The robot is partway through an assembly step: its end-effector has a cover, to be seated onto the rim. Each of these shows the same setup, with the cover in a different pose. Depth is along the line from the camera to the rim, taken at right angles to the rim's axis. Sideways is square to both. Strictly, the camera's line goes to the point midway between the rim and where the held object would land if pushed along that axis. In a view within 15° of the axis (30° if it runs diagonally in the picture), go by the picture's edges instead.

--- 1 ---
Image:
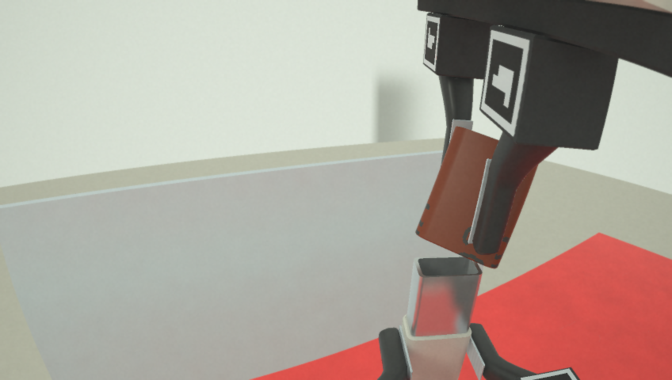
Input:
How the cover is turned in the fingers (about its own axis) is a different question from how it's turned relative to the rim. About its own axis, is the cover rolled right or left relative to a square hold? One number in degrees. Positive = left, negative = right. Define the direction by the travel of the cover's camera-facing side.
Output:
35.5

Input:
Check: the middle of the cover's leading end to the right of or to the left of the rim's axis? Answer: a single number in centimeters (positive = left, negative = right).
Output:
-0.19

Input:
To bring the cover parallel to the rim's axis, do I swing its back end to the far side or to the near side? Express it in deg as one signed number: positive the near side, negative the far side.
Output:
19.7

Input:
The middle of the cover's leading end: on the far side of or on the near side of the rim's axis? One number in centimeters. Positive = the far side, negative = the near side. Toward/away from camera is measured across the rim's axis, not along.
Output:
0.07
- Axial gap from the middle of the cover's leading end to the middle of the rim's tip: 0.53 cm

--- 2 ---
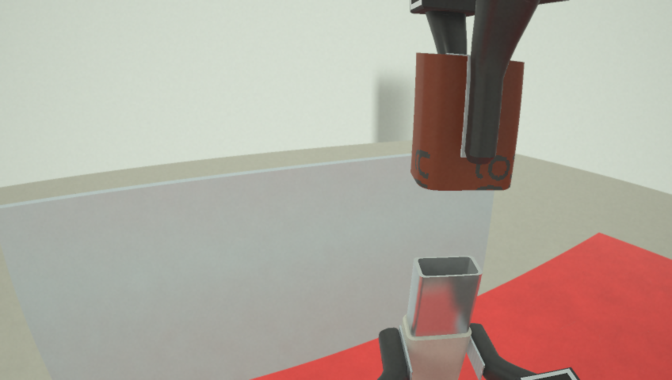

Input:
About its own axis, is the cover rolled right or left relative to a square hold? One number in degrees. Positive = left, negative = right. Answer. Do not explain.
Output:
0.0

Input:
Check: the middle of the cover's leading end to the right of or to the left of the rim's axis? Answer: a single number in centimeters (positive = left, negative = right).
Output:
0.00

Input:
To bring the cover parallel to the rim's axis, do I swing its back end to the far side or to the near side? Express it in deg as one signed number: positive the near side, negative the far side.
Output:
0.0

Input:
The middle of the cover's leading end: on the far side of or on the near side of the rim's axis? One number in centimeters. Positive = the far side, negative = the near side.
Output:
0.00
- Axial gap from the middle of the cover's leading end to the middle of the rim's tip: 2.50 cm

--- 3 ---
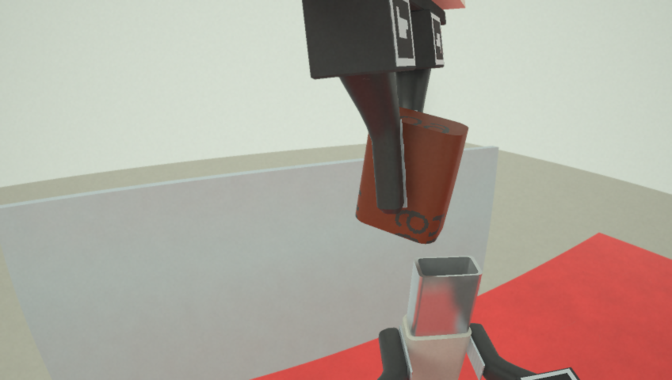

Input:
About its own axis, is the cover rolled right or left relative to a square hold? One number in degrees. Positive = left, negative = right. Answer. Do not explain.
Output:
3.8

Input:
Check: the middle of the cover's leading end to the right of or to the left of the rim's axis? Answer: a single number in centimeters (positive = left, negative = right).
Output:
1.48

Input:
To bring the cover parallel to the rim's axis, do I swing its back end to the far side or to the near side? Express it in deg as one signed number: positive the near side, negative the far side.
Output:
-2.4

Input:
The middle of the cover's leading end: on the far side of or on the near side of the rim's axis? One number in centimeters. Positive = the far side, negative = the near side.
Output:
0.68
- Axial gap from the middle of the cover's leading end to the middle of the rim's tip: 0.87 cm

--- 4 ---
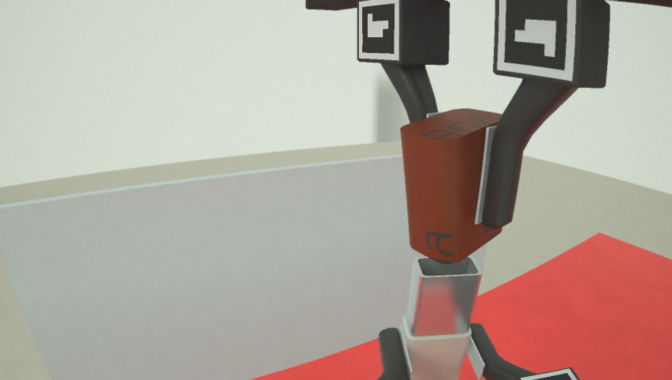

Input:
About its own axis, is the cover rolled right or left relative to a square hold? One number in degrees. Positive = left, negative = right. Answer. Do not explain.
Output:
0.5

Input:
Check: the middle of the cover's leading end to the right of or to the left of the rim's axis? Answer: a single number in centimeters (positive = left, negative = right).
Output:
-0.13

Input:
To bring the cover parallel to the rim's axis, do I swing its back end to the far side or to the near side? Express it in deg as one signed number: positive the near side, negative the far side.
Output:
-5.7

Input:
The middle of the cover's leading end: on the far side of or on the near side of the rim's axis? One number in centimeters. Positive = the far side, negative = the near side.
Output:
-0.25
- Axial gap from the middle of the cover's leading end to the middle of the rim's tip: 1.07 cm
